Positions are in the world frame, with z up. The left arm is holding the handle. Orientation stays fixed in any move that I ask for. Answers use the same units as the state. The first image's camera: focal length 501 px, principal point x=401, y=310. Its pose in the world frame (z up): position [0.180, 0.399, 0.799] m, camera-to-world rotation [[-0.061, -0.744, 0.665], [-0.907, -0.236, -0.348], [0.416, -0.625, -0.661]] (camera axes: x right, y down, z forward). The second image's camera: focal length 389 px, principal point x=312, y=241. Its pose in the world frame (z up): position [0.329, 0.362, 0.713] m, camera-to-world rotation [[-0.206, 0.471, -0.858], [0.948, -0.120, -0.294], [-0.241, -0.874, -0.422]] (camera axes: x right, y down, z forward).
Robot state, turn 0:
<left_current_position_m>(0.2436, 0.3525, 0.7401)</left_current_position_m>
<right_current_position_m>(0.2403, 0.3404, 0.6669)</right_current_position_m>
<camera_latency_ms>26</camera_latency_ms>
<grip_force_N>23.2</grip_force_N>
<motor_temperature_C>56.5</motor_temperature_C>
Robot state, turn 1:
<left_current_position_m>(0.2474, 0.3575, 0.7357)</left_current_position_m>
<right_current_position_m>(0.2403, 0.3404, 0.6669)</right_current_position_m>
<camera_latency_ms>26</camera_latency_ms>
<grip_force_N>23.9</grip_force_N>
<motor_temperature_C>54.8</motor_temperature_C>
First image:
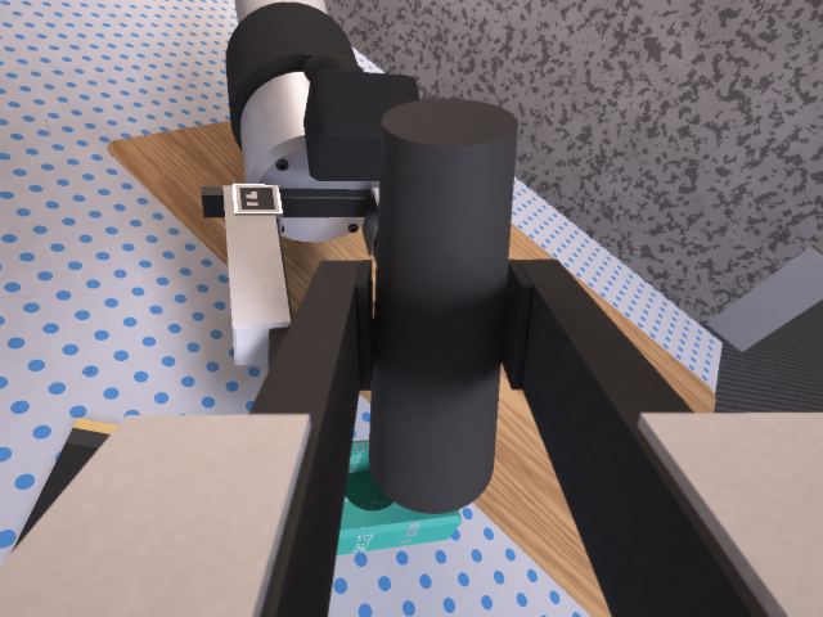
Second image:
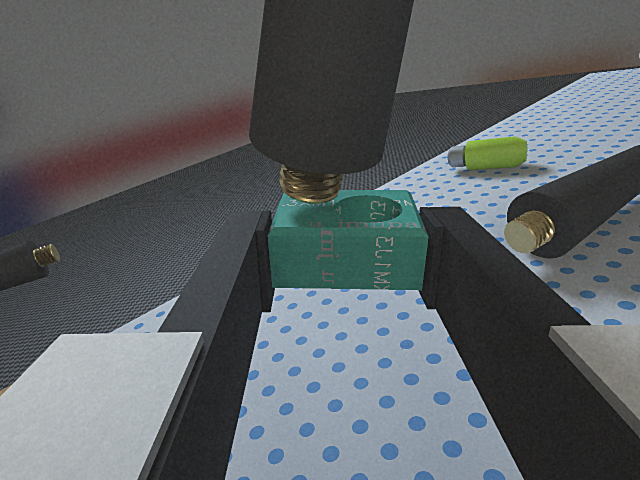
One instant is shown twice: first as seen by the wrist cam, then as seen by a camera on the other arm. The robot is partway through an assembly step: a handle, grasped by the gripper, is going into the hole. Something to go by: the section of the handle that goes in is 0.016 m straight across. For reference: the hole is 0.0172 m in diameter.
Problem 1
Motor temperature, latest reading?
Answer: 54.8 C

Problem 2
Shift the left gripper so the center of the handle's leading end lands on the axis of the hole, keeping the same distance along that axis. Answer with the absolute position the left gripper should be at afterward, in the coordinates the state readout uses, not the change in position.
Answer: (0.2495, 0.3726, 0.7324)
